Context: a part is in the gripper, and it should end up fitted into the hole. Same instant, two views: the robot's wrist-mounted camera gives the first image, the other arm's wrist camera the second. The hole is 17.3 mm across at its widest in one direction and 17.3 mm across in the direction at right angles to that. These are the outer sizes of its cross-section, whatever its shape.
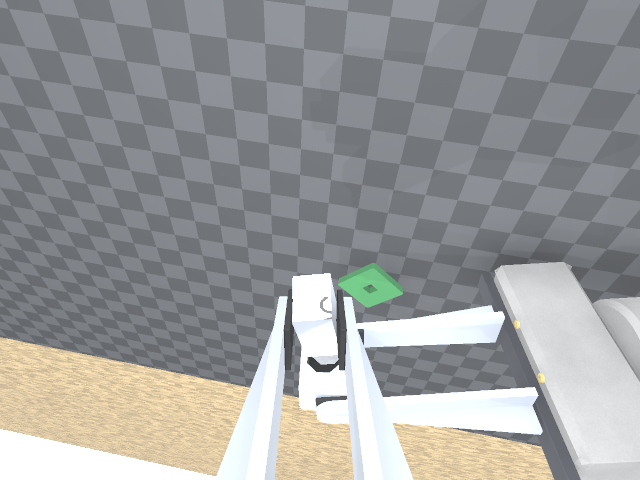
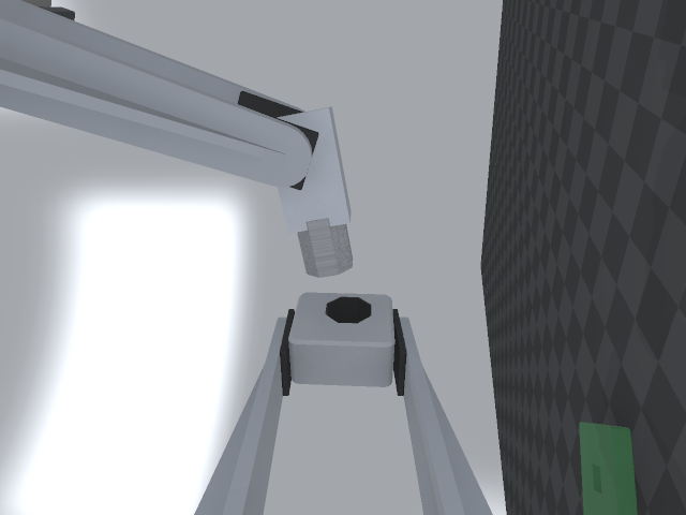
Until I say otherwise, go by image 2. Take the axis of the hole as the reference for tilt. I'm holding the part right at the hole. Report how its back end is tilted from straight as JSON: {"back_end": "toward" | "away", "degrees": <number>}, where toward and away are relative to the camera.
{"back_end": "away", "degrees": 9}

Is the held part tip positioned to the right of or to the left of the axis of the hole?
left

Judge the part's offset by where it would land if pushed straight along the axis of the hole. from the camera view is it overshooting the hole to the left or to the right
to the left

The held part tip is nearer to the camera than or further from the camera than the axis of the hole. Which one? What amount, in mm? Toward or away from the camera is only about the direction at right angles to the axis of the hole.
2 mm nearer

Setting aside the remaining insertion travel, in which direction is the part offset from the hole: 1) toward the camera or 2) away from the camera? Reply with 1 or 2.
1

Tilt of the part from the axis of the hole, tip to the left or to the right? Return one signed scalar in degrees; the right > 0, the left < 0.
+10

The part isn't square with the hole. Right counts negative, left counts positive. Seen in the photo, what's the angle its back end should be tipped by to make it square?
-10°
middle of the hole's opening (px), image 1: (323, 357)
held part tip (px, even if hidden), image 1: (327, 348)
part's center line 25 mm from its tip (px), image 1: (321, 328)
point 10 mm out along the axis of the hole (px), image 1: (323, 347)
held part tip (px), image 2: (330, 268)
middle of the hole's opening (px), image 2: (348, 309)
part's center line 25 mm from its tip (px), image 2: (316, 202)
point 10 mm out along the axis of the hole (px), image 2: (348, 287)
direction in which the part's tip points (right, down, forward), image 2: [0.18, 0.93, 0.32]
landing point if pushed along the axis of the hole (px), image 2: (331, 311)
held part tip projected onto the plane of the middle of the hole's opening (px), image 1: (326, 368)

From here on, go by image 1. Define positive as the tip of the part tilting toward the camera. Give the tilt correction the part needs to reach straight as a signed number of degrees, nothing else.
11

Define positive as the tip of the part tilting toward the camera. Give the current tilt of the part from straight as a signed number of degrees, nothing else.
-11

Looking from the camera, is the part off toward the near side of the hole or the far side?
Near side

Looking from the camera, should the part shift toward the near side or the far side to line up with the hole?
Far side
